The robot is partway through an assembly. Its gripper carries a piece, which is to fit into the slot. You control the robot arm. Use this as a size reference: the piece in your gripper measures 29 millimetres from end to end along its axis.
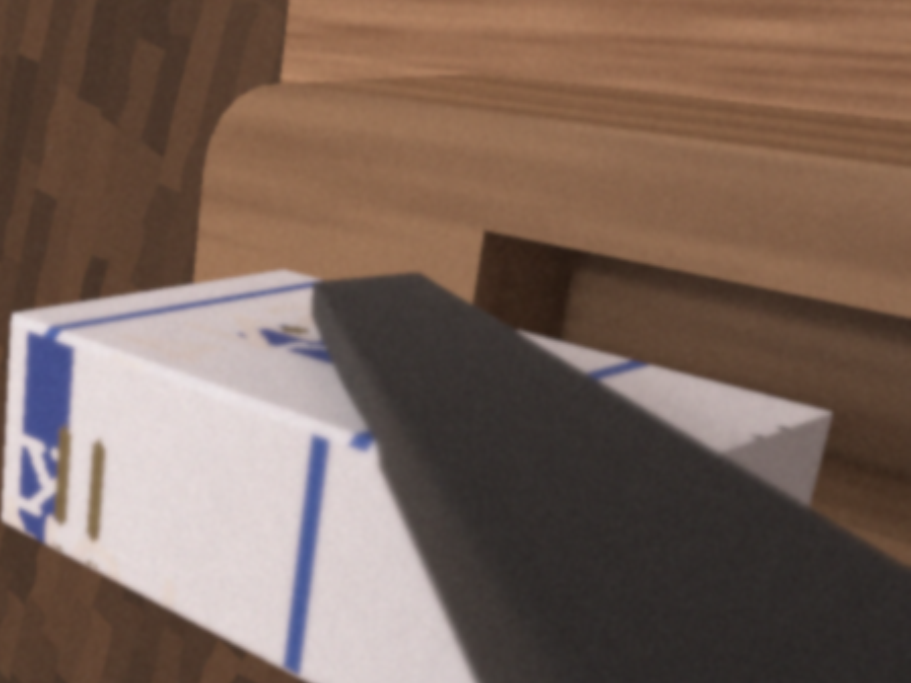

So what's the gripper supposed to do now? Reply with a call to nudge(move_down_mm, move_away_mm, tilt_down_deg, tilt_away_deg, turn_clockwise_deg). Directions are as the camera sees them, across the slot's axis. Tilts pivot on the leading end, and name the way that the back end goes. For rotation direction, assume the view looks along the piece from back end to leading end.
nudge(-0.1, -0.4, 0, 0, 0)
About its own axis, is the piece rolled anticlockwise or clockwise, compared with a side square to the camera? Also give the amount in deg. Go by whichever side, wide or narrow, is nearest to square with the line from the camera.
clockwise, 31 deg
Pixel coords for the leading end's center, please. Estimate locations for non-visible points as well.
(502, 435)
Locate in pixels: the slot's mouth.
(696, 377)
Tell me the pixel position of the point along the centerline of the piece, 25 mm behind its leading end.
(259, 506)
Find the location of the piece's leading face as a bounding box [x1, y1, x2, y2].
[273, 277, 824, 637]
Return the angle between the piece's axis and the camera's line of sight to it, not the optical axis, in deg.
35 deg
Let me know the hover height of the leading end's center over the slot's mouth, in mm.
26.0 mm
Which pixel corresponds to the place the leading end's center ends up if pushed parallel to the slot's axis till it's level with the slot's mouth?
(692, 379)
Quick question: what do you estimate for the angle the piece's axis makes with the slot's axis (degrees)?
0 deg
